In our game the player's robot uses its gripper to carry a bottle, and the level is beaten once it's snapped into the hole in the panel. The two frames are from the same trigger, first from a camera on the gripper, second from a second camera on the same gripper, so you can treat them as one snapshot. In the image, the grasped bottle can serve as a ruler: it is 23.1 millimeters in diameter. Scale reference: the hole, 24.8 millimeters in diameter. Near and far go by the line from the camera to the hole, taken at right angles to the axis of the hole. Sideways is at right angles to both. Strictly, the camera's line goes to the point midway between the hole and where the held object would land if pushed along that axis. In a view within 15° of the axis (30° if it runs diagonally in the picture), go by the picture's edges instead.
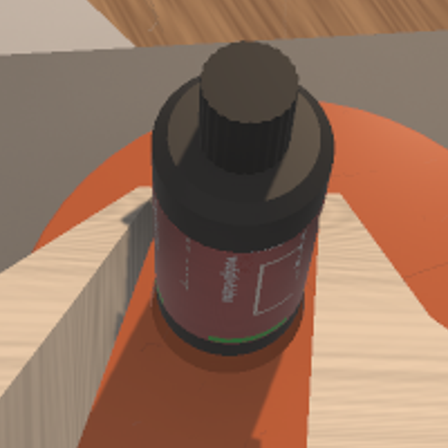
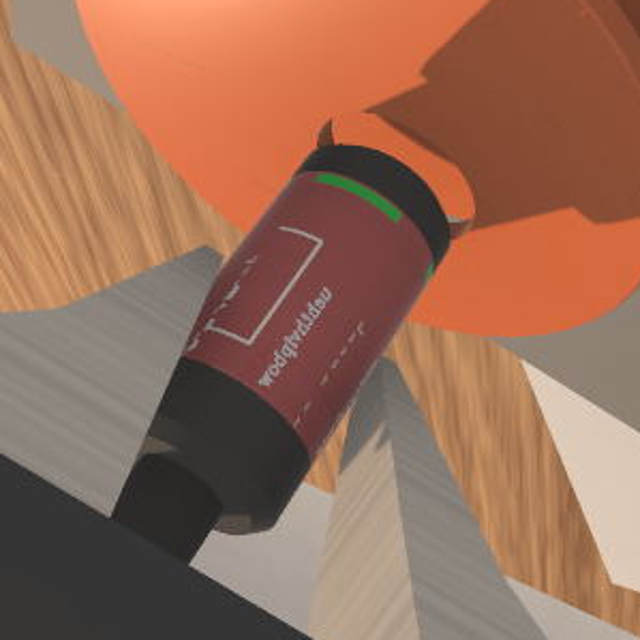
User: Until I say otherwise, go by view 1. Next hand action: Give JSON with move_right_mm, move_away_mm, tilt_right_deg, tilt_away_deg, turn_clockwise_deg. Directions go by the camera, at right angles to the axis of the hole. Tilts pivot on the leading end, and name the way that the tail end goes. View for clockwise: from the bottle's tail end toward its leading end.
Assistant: {"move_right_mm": 0.0, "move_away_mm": 0.0, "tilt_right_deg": 0, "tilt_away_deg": 0, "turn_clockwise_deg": 0}
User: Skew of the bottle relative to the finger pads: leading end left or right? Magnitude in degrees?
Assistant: Left, 5°
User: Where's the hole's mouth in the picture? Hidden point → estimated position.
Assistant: [228, 298]
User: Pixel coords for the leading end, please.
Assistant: [229, 290]
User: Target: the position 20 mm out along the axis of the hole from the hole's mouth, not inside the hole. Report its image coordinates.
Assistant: [233, 244]
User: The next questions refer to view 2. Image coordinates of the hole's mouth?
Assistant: [394, 180]
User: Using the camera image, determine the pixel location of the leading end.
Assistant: [382, 196]
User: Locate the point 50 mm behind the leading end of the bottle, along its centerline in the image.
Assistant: [174, 496]
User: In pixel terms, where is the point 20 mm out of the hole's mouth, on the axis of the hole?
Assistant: [321, 285]
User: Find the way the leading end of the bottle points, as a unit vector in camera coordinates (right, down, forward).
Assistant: [0.48, -0.67, 0.56]
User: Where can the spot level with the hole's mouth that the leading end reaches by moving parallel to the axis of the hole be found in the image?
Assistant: [394, 179]
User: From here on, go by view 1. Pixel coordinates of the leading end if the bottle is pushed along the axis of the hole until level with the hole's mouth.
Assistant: [228, 298]
